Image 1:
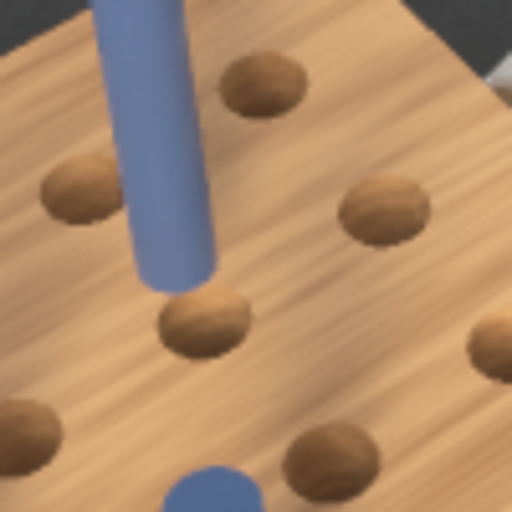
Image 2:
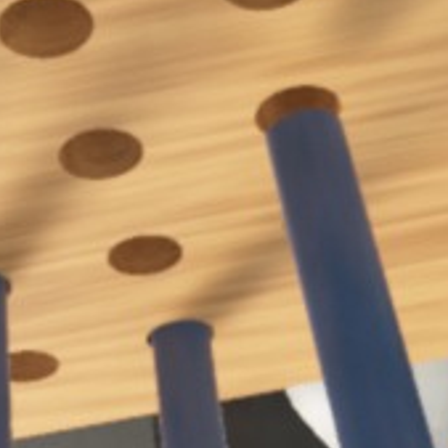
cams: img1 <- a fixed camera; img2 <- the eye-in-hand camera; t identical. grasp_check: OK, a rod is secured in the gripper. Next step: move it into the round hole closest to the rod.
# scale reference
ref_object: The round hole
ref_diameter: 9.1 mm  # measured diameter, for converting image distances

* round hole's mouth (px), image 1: (204, 321)
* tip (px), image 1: (177, 261)
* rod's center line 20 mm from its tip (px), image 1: (155, 122)
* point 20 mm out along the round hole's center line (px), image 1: (174, 189)
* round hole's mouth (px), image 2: (297, 113)
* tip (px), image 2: (304, 134)
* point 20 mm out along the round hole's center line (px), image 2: (331, 278)
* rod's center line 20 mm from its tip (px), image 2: (349, 308)
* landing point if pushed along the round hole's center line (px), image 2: (295, 91)
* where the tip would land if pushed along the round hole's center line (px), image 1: (185, 296)
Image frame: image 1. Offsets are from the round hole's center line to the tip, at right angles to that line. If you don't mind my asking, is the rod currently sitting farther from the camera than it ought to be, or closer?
farther
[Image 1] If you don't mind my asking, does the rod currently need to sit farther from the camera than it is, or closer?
closer
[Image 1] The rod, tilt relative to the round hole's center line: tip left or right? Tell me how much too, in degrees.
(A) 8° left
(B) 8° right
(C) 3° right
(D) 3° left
D
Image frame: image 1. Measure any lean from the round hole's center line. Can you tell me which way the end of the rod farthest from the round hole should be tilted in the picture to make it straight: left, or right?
Left
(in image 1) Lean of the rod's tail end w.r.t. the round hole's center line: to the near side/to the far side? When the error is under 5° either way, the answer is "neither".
neither
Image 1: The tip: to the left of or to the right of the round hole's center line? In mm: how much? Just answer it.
left, 1 mm
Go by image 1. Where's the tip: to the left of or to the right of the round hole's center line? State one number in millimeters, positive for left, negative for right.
1
